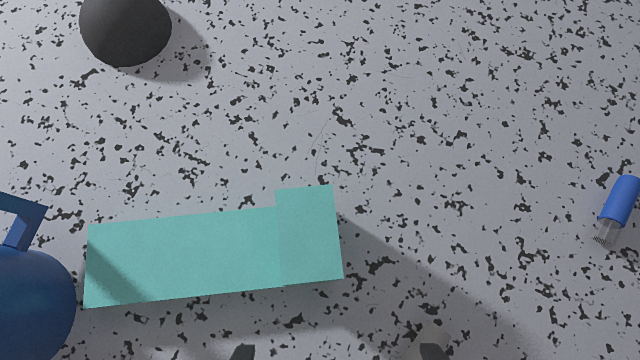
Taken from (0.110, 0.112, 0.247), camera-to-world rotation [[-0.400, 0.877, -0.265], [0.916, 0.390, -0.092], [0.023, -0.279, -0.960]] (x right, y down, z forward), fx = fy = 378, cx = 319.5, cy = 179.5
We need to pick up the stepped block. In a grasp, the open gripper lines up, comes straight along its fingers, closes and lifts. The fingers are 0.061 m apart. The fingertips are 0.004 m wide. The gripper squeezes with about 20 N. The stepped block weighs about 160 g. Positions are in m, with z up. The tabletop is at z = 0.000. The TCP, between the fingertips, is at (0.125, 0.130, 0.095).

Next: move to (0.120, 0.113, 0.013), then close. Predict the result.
The fingers miss it, and close on air.

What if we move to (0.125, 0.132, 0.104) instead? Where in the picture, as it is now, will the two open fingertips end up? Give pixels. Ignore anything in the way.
(257, 354) and (432, 353)

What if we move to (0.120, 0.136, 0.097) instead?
(276, 344) and (442, 343)
